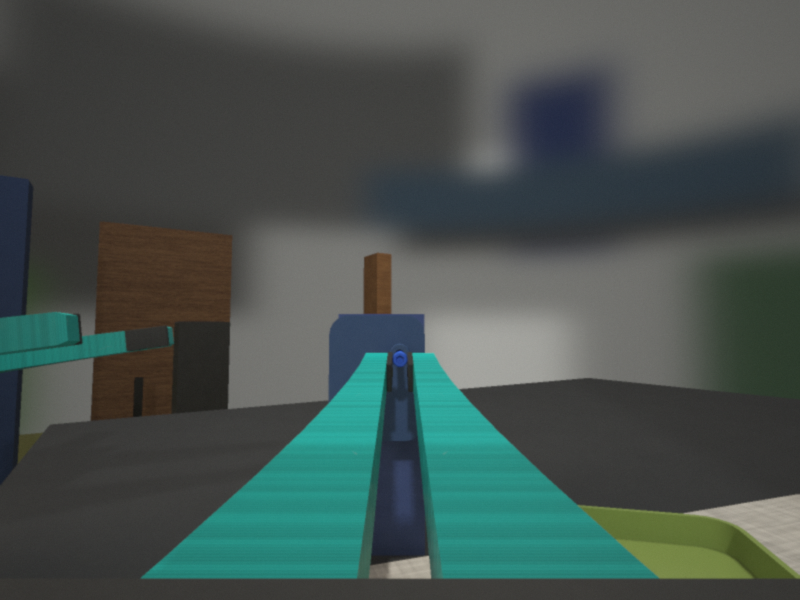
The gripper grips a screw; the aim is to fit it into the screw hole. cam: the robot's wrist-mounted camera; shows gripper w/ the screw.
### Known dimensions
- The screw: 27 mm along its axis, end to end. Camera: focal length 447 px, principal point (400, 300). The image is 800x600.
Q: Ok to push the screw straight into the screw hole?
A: Yes. It's lined up and straight, so push it straight in.
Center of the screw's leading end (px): (400, 354)
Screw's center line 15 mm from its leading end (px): (400, 357)
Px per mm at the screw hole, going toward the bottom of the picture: 2.6
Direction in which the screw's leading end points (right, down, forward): [0.00, 0.07, 1.00]
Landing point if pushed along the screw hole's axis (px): (400, 354)
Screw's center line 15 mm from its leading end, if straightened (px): (400, 357)
